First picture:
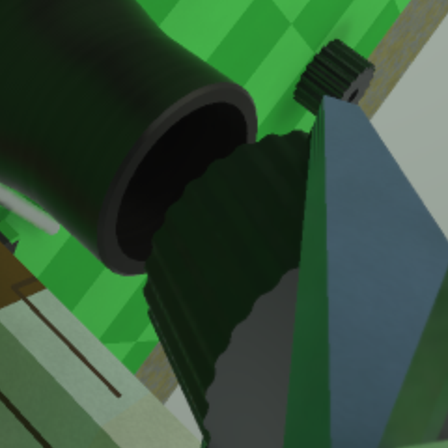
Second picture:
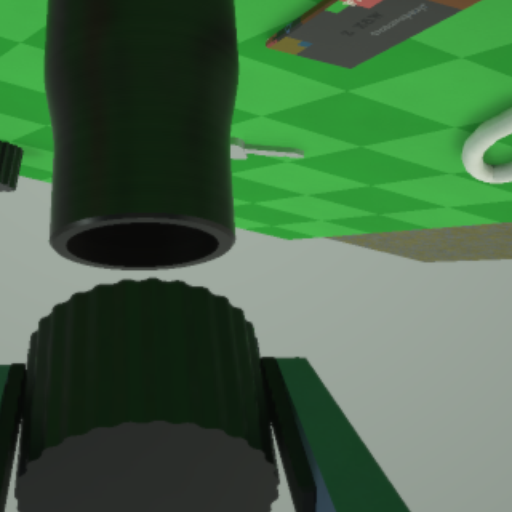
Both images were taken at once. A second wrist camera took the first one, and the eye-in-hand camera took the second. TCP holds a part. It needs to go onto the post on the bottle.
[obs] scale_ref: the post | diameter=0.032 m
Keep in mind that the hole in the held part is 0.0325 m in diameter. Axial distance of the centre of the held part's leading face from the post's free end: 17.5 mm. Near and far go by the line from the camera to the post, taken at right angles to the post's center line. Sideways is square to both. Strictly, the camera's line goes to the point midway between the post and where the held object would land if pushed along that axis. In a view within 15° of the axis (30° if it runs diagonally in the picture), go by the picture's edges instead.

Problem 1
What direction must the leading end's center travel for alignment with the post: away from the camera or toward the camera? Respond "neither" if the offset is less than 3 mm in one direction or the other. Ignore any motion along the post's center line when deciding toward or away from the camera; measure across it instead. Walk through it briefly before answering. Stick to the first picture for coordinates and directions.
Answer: The first picture: leading end at (271, 249), post at (185, 181)
The second picture: leading end at (143, 353), post at (142, 246)
Let g be the gap along the axis, d the offset away from the first picture's camera, and s the offset downward in the first picture
s ≈ -0.1 mm
In the first picture it looks 15.1 mm out along the axis: 0.86 g + 0.51 d = 15.1
In the second picture it looks 0.0 mm across the axis (right is positive): -0.55 d - 0.83 s = 0.0
Solving: g = 17.5 mm, d = 0.2 mm
Answer: neither
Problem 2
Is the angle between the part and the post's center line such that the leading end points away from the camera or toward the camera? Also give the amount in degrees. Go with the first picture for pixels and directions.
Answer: 22° away
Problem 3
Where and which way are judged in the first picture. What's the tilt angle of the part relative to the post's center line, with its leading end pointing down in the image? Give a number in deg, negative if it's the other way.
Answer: -12
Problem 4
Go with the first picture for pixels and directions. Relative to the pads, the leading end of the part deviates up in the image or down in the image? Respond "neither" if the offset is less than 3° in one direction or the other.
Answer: neither
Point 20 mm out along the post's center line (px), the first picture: (284, 260)
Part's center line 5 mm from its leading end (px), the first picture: (287, 272)
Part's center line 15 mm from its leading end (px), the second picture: (146, 443)
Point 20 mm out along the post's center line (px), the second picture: (143, 370)
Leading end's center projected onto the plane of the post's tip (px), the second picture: (142, 246)
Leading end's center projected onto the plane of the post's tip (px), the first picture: (186, 181)
